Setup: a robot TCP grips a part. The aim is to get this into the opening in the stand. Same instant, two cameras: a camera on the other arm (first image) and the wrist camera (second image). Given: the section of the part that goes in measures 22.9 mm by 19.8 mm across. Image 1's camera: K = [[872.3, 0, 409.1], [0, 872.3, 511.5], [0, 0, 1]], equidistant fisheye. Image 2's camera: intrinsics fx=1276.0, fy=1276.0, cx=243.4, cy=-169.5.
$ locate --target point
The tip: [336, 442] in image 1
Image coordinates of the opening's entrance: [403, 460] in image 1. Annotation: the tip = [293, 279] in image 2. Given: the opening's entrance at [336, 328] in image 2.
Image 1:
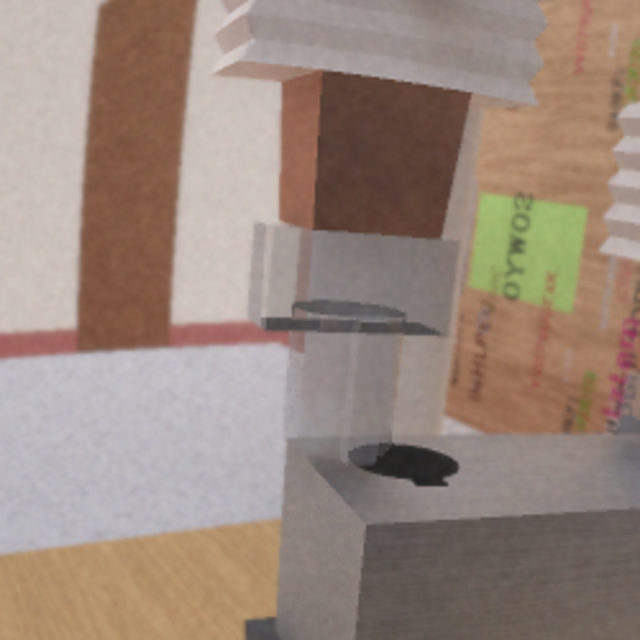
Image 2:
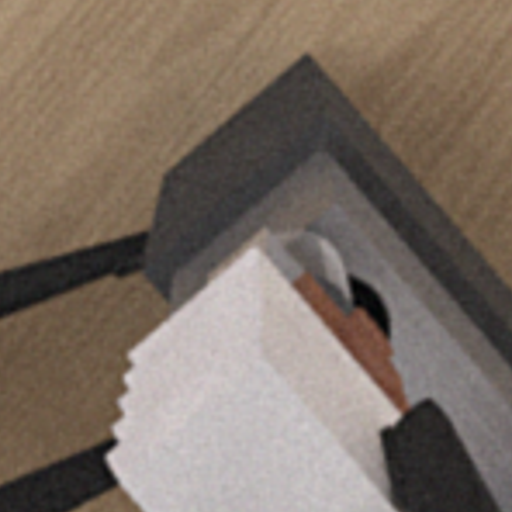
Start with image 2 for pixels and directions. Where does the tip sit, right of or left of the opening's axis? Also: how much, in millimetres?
6.7 mm left
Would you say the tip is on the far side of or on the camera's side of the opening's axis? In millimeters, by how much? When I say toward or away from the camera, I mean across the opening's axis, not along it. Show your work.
Image 2: tip at [293, 279], opening at [336, 328]
Image 1: tip at [336, 442], opening at [403, 460]
Let g be the gap along the axis, d the offset away from image 2's camera, and s the offset to the right in image 2
s ≈ -6.7 mm
In image 2 it looks -9.8 mm out along the axis: 0.37 g + 0.93 d + 0.03 s = -9.8
In image 1 it looks 1.8 mm out along the axis: 0.95 g - 0.04 d + 0.3 s = 1.8
Solving: g = 3.5 mm, d = -11.7 mm
Final answer: 11.7 mm to the camera's side
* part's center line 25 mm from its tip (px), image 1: [349, 305]
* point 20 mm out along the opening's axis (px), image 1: [415, 356]
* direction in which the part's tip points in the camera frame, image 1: [-0.11, 0.93, 0.36]
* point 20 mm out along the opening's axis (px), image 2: [344, 372]
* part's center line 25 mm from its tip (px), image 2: [299, 331]
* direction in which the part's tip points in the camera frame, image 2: [0.00, 0.00, 1.00]
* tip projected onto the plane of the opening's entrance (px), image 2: [292, 273]
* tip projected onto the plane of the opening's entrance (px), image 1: [334, 461]
